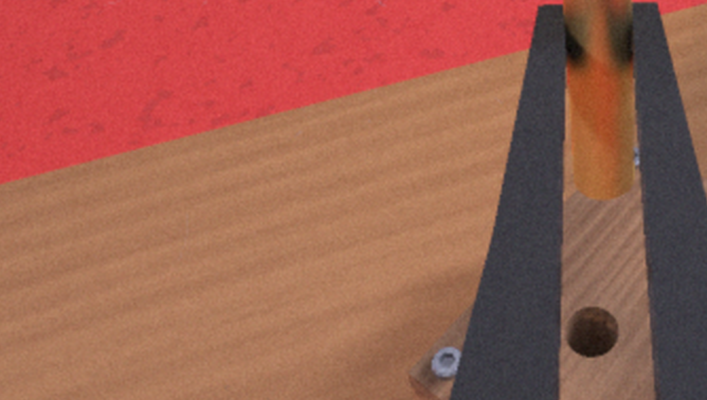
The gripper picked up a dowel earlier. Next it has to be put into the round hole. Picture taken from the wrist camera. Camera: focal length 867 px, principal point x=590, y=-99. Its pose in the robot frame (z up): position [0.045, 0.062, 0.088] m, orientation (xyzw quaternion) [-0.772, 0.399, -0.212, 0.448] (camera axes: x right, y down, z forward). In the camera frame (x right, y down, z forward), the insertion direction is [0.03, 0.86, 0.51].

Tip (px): x=604, y=176
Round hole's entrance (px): x=591, y=331
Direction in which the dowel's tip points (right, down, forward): [0.04, 0.89, 0.45]
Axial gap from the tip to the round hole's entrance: 44.1 mm
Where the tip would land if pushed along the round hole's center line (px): x=609, y=330
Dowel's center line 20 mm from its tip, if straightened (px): x=601, y=90
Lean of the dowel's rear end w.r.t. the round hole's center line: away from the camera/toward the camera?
Away
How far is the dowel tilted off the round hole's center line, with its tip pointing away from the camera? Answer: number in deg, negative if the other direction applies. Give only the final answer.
-4
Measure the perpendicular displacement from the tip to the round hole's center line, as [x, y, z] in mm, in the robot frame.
[-2.1, 2.7, 0.0]
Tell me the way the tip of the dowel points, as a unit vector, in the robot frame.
[-0.05, -0.04, -1.00]
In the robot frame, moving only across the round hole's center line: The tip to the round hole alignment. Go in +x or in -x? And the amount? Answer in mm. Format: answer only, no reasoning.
2.1 mm -x
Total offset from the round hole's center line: 3.4 mm
